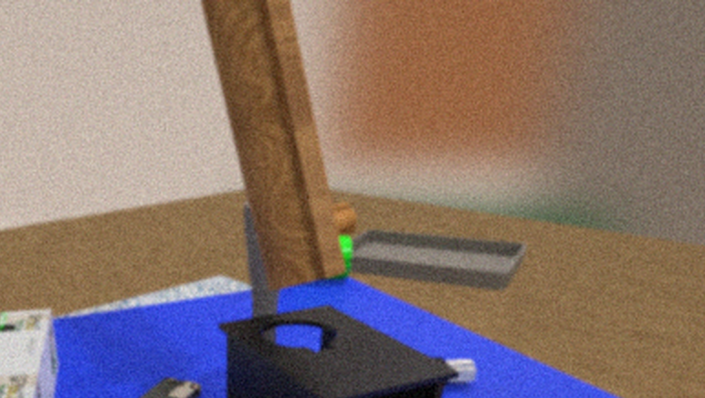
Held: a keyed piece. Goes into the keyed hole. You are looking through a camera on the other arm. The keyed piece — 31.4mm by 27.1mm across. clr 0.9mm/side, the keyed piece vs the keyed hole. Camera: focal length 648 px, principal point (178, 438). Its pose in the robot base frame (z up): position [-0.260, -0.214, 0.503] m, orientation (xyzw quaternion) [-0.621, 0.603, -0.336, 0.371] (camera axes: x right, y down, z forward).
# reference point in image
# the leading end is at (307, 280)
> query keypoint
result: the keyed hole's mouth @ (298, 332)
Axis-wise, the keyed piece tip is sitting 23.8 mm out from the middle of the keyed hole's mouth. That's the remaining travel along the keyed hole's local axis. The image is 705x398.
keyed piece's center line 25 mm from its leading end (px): (290, 207)
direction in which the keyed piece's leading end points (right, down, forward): [0.27, 0.93, 0.24]
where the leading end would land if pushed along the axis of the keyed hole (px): (302, 343)
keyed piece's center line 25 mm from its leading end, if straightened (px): (312, 205)
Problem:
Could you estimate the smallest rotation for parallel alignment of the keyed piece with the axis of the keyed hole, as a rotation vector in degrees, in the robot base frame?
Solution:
[15, -15, 0]
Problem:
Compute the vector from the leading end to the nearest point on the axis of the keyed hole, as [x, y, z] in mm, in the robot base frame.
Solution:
[11.3, 0.2, 0.0]
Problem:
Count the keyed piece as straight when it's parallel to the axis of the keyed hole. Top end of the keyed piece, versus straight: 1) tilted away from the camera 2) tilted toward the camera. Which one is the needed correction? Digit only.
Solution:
2
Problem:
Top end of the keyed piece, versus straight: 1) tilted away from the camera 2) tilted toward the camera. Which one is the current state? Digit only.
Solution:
1
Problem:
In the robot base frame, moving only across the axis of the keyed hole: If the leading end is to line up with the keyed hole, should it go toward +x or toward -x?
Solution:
+x
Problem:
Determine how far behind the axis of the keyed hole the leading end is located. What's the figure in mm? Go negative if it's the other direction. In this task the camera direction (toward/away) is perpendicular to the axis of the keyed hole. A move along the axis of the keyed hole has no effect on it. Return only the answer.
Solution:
-11
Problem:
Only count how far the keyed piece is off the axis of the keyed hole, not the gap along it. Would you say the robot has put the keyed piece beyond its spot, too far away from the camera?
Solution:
No
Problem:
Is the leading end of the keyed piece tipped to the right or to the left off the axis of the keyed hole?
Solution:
right
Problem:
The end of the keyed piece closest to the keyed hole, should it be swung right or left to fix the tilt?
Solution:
It should be swung left.
